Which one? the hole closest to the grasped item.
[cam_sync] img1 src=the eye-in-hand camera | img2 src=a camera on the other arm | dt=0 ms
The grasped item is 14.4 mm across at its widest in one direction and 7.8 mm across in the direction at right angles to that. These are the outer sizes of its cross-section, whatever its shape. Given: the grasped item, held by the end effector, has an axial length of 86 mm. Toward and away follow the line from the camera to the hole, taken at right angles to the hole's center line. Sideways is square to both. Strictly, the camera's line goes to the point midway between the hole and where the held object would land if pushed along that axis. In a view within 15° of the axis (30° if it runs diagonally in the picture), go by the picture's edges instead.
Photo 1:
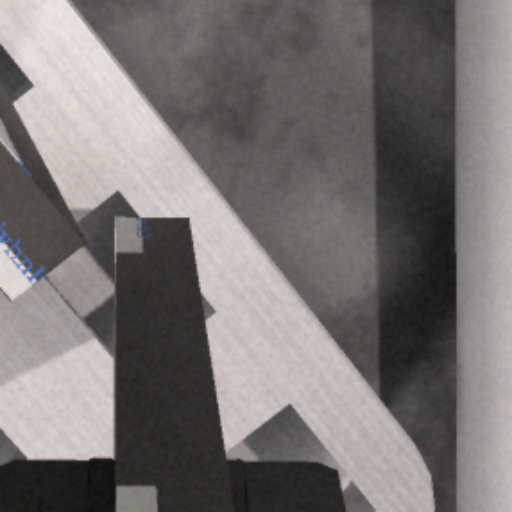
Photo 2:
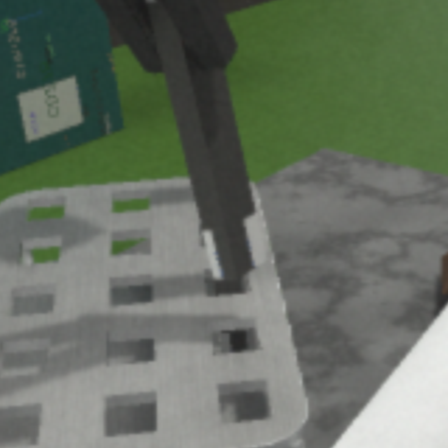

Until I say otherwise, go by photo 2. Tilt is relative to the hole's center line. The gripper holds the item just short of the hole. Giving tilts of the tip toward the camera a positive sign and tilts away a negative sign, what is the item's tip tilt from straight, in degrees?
+7°

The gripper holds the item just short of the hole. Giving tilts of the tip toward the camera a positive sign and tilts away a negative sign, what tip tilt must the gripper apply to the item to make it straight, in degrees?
-7°

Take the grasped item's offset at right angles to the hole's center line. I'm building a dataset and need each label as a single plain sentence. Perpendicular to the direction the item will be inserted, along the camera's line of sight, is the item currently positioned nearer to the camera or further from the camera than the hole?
It is positioned further from the camera.

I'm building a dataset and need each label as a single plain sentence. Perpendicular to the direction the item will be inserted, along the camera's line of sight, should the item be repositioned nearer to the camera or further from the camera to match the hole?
It should be repositioned nearer to the camera.

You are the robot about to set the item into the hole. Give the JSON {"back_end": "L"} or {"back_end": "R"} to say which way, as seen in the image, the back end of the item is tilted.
{"back_end": "L"}

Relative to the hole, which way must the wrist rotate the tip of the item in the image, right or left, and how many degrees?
Left, 7 degrees

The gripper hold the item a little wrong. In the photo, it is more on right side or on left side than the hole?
Right side

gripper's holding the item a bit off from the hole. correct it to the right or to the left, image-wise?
to the left
